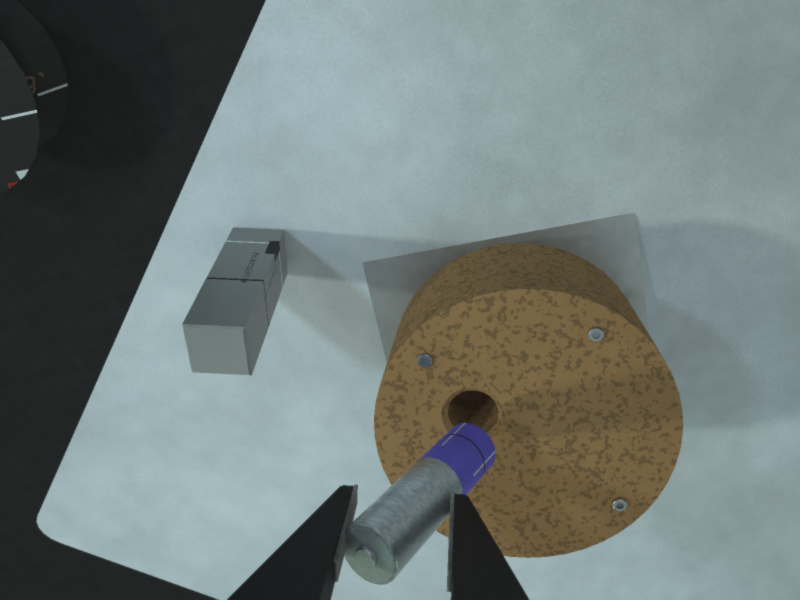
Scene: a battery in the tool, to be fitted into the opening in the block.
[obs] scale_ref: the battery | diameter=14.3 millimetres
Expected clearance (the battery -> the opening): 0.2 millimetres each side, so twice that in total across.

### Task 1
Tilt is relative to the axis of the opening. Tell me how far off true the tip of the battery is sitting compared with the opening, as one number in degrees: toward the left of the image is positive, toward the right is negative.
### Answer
-24.8°
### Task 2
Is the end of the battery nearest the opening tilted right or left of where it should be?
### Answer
right
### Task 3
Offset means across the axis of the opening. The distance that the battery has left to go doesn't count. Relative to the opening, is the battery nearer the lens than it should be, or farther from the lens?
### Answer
Farther
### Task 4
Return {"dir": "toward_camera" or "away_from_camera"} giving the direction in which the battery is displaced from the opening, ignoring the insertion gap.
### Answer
{"dir": "away_from_camera"}
